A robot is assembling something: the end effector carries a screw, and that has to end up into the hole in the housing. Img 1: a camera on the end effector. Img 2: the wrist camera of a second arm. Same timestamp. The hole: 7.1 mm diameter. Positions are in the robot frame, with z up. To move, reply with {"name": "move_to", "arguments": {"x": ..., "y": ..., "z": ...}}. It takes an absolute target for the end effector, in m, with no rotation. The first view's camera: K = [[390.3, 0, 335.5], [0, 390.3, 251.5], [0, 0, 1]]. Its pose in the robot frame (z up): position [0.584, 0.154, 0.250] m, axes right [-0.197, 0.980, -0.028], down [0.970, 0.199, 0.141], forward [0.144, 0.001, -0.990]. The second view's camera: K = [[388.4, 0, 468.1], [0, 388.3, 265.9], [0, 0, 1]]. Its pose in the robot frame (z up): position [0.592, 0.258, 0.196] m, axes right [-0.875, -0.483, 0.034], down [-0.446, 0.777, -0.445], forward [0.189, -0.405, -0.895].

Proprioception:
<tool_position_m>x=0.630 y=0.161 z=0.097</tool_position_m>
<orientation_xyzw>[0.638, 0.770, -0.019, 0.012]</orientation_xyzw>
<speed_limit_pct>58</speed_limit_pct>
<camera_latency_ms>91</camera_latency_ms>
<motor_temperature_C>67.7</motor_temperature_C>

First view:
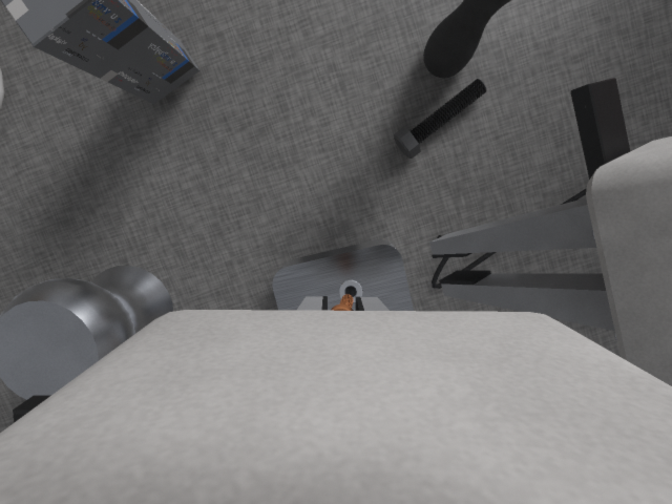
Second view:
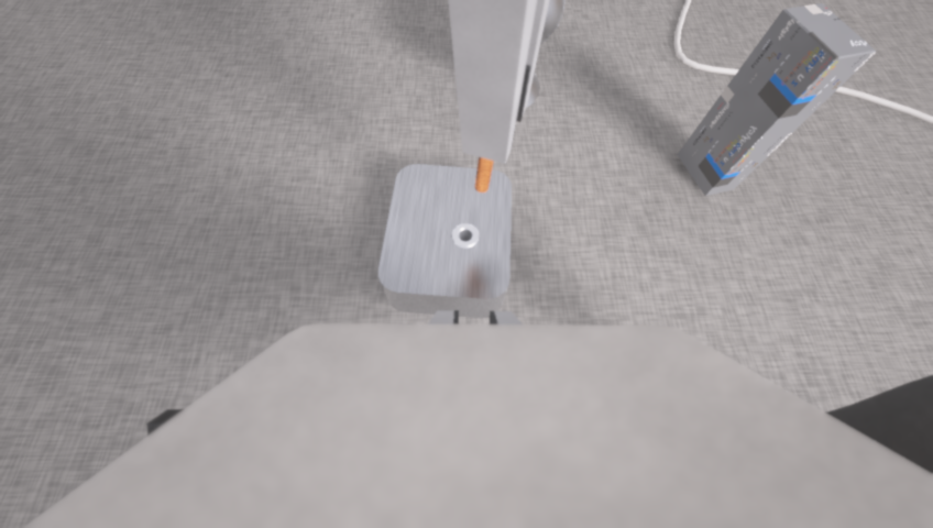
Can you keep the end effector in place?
{"name": "move_to", "arguments": {"x": 0.630, "y": 0.161, "z": 0.097}}
